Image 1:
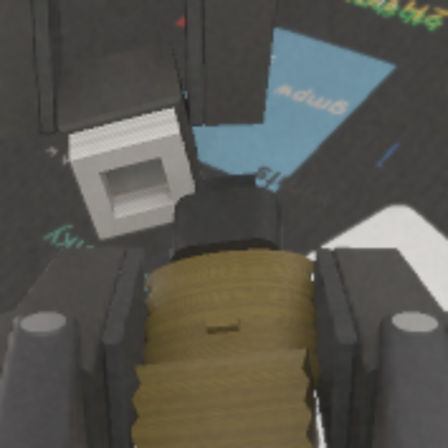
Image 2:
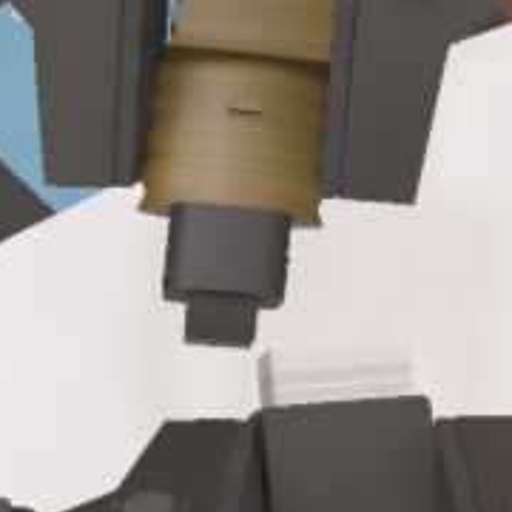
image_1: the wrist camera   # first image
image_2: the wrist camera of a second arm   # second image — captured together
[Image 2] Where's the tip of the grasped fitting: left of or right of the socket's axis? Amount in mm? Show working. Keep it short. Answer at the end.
Tip at (217, 343), socket at (329, 349)
Gap along the axis ≈ 2.0 mm
Pushed straight in, it lands at (219, 360)
Its miss has a component of 110.5 px left
Scale that way ≈ 8.38 px/mm
Offset = 110.5 / 8.38 = 13.2 mm
=> Left, 13.2 mm
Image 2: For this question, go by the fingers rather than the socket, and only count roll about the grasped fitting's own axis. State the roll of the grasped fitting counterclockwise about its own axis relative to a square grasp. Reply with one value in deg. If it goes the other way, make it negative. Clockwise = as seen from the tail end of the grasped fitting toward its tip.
10
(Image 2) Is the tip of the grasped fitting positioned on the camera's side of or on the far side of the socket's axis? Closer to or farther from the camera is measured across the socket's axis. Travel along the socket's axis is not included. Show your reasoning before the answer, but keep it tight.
Image 2: tip at (217, 343), socket at (329, 349)
Image 1: tip at (229, 196), socket at (137, 188)
Let g be the gap along the axis, d the offset away from image 2's camera, and s the offset to the right in image 2
s ≈ -13.2 mm
In image 2 it looks 1.9 mm out along the axis: 1.0 g - 0.08 d = 1.9
In image 1 it looks 2.9 mm out along the axis: 0.63 g + 0.78 d + 0.02 s = 2.9
Solving: g = 2.1 mm, d = 2.4 mm
=> Far side
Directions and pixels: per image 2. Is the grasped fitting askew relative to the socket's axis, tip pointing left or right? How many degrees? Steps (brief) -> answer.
Tip at (217, 343)
30 mm back along its center line: (242, 108)
If it were straight, that would be at (203, 106)
The difference has a component of 38.2 px right
At about 8.05 px/mm, that's 38.2 / 8.05 = 4.7 mm
Its tail end leans asin(4.7 / 30) = 9° that way, so its tip points left
=> Left, 9°
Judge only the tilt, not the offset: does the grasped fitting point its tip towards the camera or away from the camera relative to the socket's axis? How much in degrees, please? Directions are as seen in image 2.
Towards, 2°
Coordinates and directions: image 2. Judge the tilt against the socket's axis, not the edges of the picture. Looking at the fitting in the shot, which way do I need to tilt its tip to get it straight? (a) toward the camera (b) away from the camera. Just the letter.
b
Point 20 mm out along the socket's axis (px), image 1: (149, 285)
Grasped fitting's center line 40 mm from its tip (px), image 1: (229, 426)
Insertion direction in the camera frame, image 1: [-0.21, -0.76, 0.62]
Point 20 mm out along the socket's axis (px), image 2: (316, 185)
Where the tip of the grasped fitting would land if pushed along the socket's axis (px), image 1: (227, 188)
